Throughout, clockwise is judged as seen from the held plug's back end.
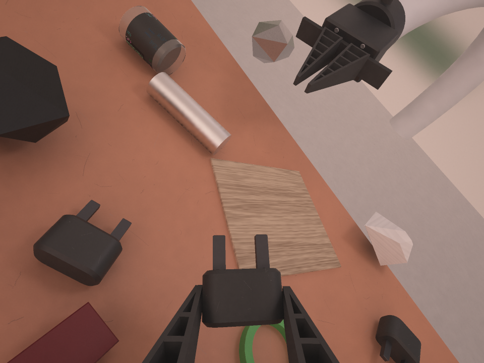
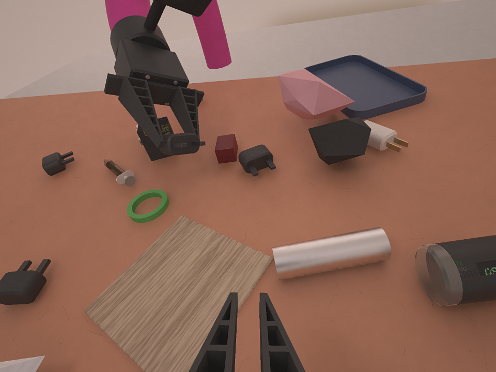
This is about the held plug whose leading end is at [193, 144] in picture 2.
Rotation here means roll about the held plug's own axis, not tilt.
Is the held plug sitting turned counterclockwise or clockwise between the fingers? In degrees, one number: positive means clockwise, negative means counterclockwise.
7
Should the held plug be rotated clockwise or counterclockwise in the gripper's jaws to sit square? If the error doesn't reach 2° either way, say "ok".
Counterclockwise
